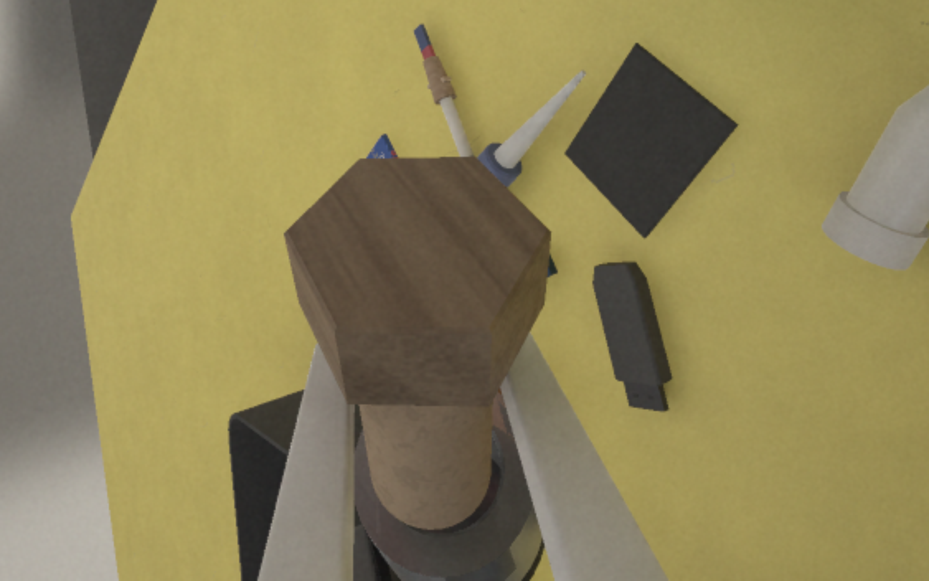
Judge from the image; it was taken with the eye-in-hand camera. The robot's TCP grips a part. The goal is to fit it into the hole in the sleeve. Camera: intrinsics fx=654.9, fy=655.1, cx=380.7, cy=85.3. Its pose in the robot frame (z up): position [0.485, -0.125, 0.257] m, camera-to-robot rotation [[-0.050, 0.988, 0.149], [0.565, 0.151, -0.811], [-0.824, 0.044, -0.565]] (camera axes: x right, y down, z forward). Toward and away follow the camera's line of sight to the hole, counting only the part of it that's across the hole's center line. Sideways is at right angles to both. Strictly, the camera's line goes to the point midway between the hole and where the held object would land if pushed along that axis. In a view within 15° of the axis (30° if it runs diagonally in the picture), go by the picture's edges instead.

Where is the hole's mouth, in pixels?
[441, 464]

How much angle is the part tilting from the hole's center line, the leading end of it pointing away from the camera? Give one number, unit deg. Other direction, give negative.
-1

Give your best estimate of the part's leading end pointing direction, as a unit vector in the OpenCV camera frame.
[0.07, 0.83, 0.55]

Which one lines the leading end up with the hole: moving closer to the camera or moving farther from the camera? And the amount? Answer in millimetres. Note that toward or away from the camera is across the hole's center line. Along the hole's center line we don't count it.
1.7 mm farther

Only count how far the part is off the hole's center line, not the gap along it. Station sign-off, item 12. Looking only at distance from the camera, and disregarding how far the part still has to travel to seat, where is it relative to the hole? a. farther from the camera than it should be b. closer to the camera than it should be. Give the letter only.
b

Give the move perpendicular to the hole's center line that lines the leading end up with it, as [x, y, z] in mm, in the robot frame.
[-1.6, -0.8, -2.2]

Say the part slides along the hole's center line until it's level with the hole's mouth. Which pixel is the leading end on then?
[435, 478]

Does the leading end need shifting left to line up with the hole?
No

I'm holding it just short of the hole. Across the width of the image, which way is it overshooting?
To the left.

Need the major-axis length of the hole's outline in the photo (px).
126

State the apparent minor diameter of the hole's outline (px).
115

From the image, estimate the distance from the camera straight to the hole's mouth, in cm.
14.9 cm

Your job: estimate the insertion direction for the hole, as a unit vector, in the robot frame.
[0.83, -0.25, -0.50]

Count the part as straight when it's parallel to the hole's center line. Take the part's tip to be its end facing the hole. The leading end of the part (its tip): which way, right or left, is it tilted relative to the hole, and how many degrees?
Left, 10°

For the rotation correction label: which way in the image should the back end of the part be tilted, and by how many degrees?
Left, 10°

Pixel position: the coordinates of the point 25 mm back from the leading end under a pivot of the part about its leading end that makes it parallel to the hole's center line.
[402, 406]

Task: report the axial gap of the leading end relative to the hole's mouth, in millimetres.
5.2

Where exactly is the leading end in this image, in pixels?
[430, 467]

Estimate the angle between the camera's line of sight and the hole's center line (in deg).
23

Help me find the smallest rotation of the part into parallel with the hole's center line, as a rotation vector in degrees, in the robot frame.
[3, 10, 0]

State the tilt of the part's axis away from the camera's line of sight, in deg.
26

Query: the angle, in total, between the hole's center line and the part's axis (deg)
11
